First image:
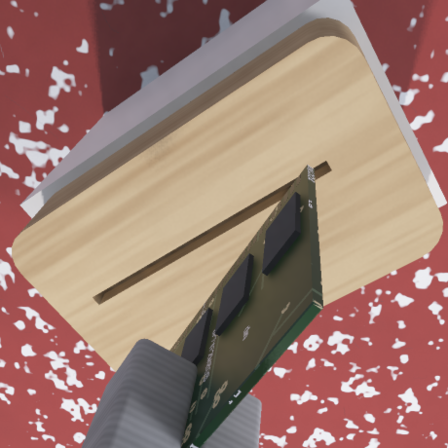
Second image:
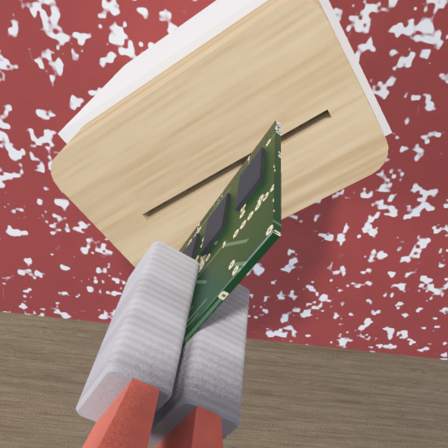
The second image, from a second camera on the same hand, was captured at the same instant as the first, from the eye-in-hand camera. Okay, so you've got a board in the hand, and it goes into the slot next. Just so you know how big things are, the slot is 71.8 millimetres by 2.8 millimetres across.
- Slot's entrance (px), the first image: (203, 238)
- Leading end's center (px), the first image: (209, 303)
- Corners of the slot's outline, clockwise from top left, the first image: (92, 296), (325, 161), (331, 171), (99, 304)
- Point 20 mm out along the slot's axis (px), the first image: (192, 277)
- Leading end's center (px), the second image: (201, 224)
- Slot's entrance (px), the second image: (230, 169)
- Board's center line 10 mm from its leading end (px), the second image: (196, 246)
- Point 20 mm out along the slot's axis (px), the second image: (224, 199)
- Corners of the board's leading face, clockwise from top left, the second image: (271, 124), (277, 128), (147, 302), (142, 299)
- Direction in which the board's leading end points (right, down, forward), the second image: [0.02, -0.58, 0.81]
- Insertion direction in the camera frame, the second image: [0.02, -0.58, 0.81]
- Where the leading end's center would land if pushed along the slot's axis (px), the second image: (214, 171)
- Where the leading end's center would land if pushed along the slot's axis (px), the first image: (224, 235)

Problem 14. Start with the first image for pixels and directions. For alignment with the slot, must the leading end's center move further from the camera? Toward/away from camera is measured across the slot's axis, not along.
Yes

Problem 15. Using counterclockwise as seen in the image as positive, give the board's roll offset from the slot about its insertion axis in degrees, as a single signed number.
23.4

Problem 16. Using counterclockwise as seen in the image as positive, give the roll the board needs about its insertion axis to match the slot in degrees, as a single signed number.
-23.4
